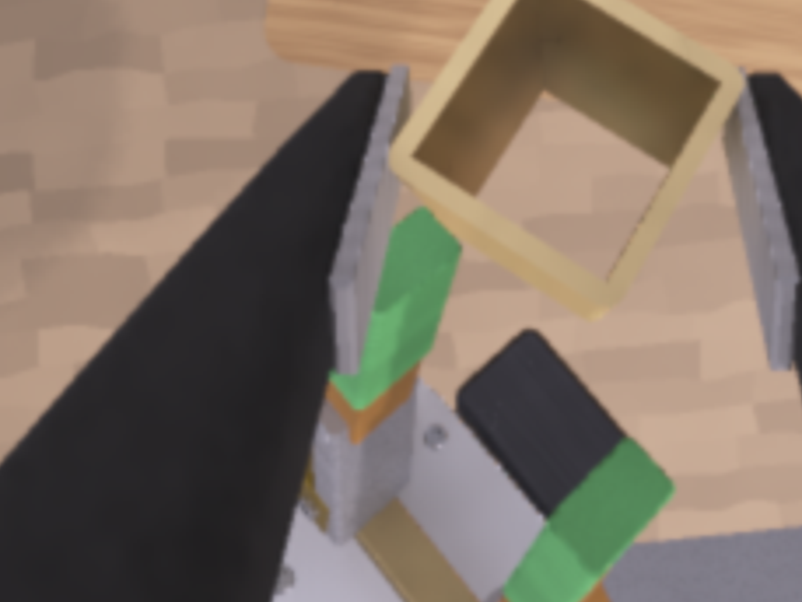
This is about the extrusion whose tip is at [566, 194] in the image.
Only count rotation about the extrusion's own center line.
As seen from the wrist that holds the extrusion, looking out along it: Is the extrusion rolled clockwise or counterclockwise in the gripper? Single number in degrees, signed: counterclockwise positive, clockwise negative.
-32
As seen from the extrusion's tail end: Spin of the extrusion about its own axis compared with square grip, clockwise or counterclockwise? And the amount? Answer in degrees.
Clockwise, 32°
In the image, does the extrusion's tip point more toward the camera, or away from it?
Away
